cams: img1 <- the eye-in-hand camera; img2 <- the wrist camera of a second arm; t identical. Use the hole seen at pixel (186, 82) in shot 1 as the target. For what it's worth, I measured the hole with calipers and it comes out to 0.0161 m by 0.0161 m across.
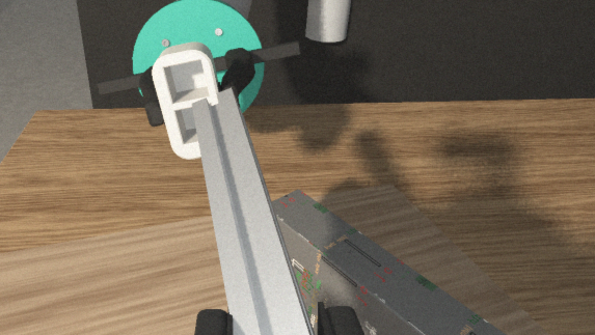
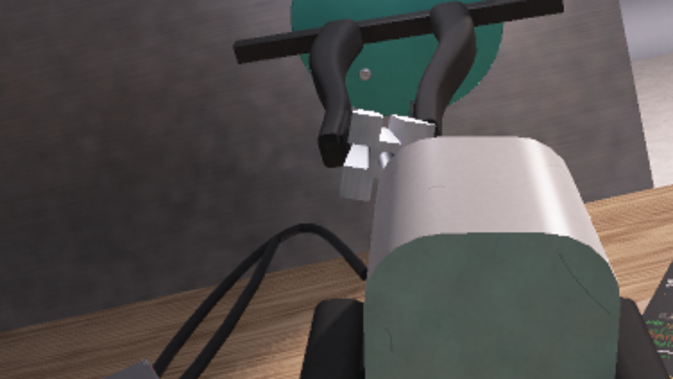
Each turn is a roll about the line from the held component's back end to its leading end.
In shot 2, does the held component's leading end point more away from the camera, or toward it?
toward
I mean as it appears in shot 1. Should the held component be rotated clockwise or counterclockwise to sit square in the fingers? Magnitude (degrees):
clockwise, 18 deg
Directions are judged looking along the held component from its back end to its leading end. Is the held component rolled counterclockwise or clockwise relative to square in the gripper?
counterclockwise
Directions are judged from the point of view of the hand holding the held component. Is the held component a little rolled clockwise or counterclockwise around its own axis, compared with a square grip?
counterclockwise
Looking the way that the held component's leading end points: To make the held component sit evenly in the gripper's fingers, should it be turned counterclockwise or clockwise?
clockwise
